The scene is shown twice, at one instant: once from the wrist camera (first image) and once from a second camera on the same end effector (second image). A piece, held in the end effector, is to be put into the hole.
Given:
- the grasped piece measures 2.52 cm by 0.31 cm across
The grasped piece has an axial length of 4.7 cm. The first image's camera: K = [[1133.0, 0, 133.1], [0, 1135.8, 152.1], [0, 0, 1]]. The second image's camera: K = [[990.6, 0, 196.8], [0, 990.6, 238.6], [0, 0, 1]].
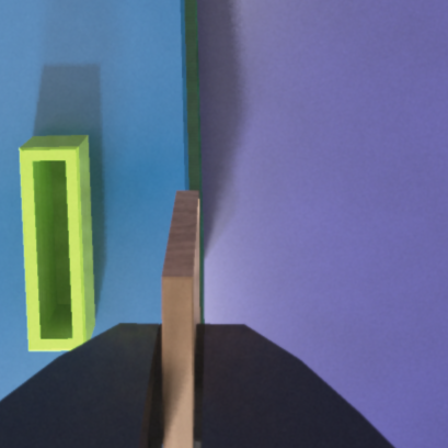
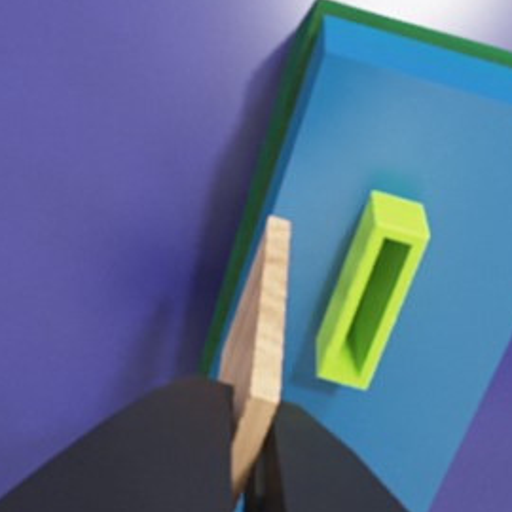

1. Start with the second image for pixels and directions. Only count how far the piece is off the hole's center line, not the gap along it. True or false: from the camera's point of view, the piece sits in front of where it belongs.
True
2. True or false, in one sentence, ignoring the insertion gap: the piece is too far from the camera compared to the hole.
False, it is not too far from the camera.
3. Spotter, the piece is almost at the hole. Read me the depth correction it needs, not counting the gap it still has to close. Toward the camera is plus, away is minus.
-8.3 mm
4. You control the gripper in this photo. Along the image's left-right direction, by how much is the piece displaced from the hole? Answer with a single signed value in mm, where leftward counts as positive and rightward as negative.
+18.5 mm
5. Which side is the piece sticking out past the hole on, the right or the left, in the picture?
left
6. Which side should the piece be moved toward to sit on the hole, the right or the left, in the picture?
right
